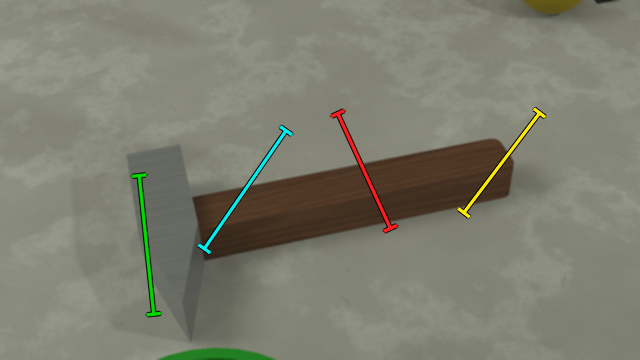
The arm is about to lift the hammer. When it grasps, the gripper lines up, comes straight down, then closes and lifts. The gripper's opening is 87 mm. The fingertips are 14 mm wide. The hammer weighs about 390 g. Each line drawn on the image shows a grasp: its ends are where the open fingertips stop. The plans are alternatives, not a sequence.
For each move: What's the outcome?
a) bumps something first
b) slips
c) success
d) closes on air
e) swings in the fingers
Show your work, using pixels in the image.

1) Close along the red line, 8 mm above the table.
Open fingertips: (337, 113) and (390, 228)
Way in: clear.
The fingers overlap it by 10 mm from their tips.
Width at the pads: 25 mm
Once gripped, the pads press on it about 10° from head-on.
Weight: about 390 g
Center of mass: (185, 221), 86 mm horizontally from the middle of where it's gripped
That's more twist than the pads can resist.
Answer: e

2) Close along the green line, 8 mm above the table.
Open fingertips: (139, 175) and (153, 314)
Way in: clear.
The fingers overlap it by 16 mm from their tips.
They meet a corner or a slope.
That's too steep for friction to hold.
Answer: b
